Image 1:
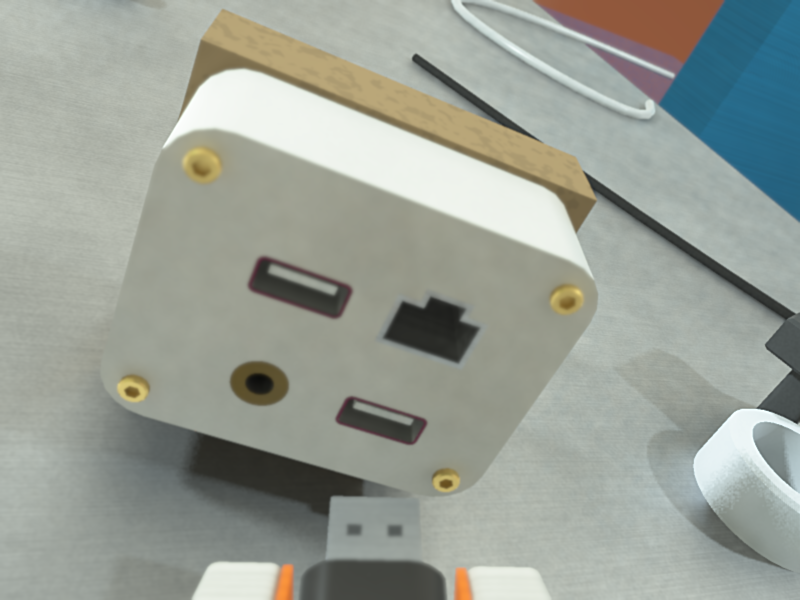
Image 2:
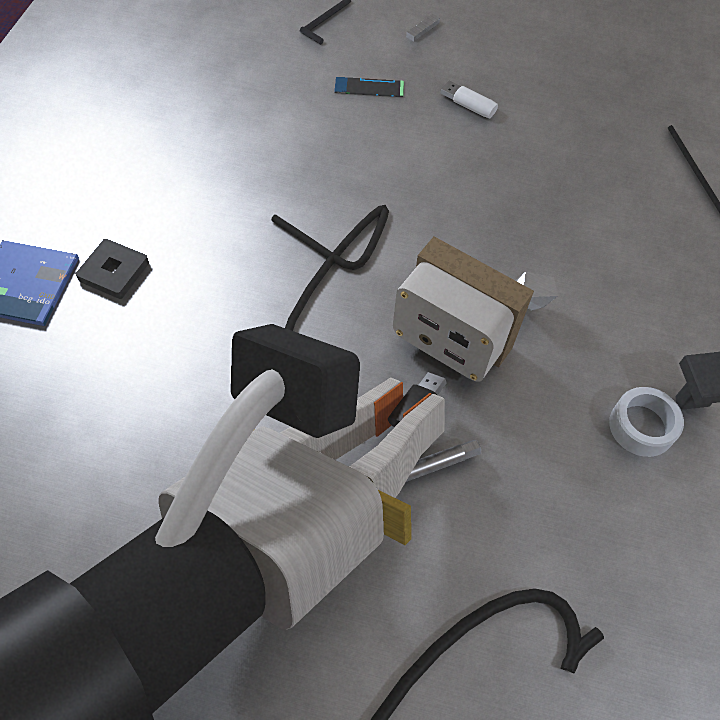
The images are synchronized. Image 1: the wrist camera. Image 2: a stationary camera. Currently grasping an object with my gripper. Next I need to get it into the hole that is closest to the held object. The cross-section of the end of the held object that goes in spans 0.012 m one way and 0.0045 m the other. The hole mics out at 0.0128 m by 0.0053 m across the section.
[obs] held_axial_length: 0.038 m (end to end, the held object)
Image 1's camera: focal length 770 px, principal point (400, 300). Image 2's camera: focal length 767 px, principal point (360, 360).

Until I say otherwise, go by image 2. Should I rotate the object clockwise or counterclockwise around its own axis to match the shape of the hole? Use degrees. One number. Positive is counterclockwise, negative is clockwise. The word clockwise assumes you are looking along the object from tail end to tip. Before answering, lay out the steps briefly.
Across its tip, its midline runs from (428, 374) to (446, 380)
Matched to the hole, that would run from (428, 372) to (446, 382)
So it's rolled about 21° counterclockwise
So: -21

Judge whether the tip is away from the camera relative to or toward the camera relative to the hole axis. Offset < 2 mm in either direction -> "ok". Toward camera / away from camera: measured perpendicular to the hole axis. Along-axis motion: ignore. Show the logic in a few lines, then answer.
Image 2: tip at (437, 377), hole at (454, 356)
Image 1: tip at (374, 507), hole at (381, 421)
Let g be the gap along the axis, d the offset away from image 2's camera, and s the offset to the right in image 2
s ≈ -0.7 mm
In image 2 it looks 15.1 mm out along the axis: 0.87 g + 0.5 d = 15.1
In image 1 it looks -0.8 mm across the axis (right is positive): -0.55 d + 0.83 s = -0.8
Solving: g = 17.1 mm, d = 0.4 mm
So: ok

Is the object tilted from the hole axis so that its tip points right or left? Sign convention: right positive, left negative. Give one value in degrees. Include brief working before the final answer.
Tip at (437, 377)
10 mm back along its center line: (427, 390)
If it were straight, that would be at (427, 390)
The difference has a component of 0.0 px right
At about 1.79 px/mm, that's 0.0 / 1.79 = 0.0 mm
Its tail end leans asin(0.0 / 10) = 0° that way
So: 0
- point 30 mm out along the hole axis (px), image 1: (379, 589)
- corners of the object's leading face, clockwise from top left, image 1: (331, 495), (419, 497), (417, 519), (331, 517)
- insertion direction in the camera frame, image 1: [-0.01, -0.57, 0.82]
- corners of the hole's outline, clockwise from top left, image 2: (445, 348), (464, 360), (463, 364), (444, 353)
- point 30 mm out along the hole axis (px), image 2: (426, 394)
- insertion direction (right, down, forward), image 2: [0.57, -0.70, 0.43]
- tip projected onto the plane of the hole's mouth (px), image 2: (453, 356)
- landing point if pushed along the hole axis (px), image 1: (376, 420)
